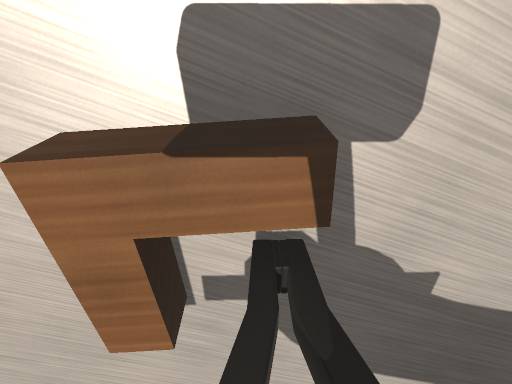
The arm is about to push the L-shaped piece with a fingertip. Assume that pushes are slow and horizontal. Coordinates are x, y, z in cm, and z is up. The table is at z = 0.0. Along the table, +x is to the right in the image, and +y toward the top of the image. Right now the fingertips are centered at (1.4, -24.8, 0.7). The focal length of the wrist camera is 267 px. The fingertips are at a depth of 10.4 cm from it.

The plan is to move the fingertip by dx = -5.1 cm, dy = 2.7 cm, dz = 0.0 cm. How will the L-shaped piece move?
It slides along with almost no turn.

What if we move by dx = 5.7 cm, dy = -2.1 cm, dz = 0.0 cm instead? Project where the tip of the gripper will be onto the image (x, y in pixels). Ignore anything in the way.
(407, 287)
